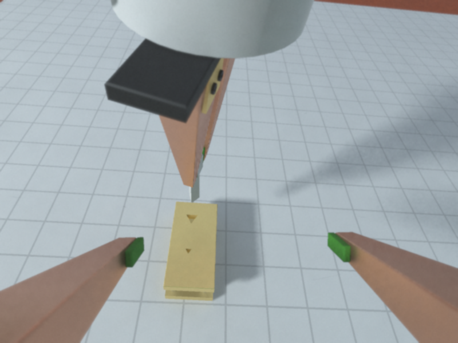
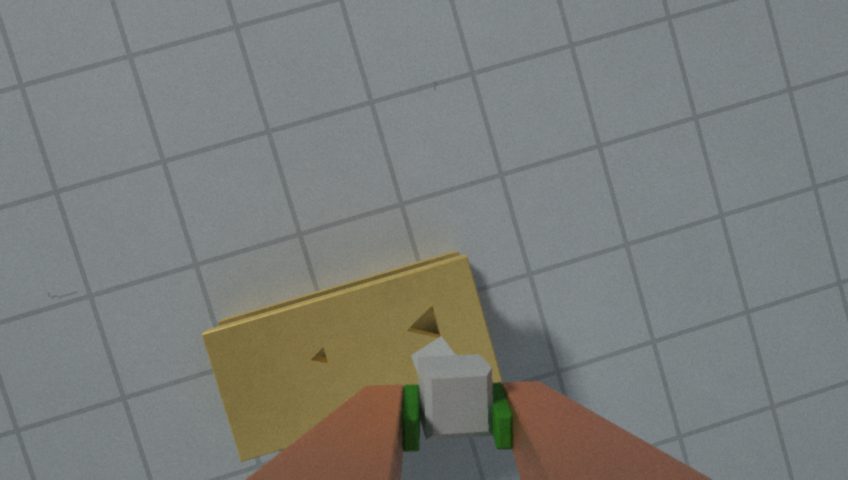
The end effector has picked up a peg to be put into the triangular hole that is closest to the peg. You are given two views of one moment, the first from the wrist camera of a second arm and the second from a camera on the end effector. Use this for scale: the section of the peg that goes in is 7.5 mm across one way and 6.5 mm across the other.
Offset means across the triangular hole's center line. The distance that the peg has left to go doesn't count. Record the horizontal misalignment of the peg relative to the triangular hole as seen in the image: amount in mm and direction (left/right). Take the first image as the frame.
1.0 mm right

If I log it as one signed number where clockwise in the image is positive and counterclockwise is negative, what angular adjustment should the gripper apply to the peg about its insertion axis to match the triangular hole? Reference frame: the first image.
-14°

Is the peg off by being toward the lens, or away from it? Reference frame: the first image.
Toward the lens, 1.7 mm.

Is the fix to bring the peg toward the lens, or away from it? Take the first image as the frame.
Away from the lens, 1.7 mm.

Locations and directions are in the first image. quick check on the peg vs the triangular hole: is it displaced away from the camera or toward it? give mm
toward the camera, 1.7 mm
